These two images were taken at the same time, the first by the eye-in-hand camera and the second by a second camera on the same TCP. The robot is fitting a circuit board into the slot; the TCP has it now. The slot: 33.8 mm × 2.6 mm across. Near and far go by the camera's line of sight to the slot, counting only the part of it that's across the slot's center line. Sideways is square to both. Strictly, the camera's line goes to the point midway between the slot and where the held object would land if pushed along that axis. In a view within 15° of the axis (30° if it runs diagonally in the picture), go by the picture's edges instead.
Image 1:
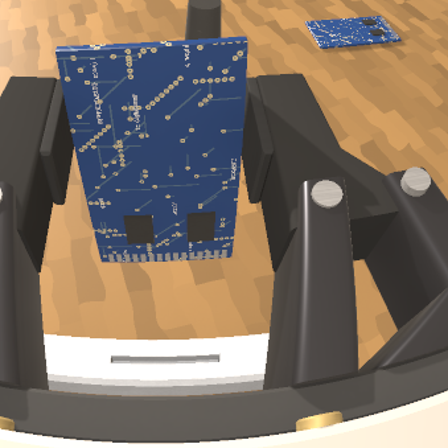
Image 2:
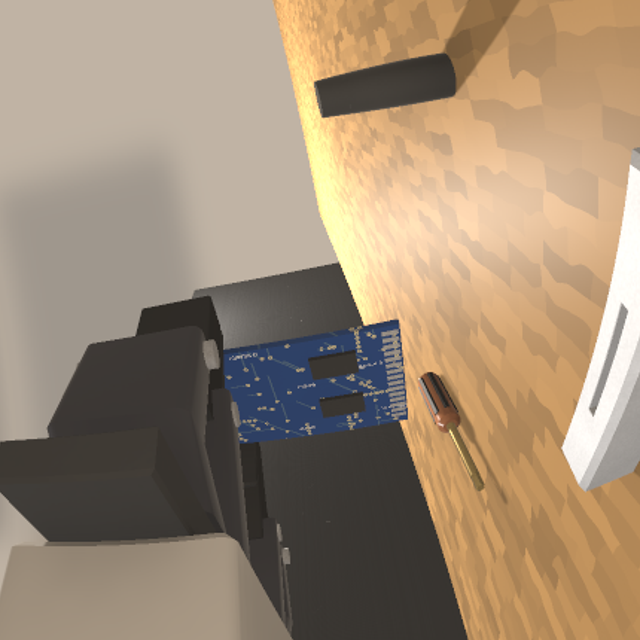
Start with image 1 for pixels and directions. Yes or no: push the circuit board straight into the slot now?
No. Tilt the circuit board's tail end 3° right and 4° to the near side, pivoting on its leading end. Move the circuit board 1.3 mm right and 14.5 mm to the near side. Then push it straight in.
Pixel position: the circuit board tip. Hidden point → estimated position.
(166, 259)
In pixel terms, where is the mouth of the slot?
(165, 360)
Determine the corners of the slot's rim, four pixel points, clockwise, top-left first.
(111, 355), (219, 354), (220, 361), (110, 362)
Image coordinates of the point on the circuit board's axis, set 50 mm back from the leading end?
(155, 110)
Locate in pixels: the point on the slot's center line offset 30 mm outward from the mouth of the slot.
(167, 330)
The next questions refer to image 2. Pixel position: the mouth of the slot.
(607, 365)
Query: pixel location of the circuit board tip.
(404, 373)
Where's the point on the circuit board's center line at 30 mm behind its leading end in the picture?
(275, 395)
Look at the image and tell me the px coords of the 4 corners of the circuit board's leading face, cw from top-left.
(398, 318), (399, 323), (408, 419), (407, 414)
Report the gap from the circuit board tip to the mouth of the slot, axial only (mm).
45.5 mm
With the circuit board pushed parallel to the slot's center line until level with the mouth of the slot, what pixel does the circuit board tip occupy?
(578, 325)
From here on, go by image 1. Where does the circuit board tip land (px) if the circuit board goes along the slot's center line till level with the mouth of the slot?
(163, 320)
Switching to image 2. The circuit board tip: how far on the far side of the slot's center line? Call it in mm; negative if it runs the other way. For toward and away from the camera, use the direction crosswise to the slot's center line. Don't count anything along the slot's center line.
9.6
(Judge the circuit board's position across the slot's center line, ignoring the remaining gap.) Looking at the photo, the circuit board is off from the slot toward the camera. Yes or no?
No
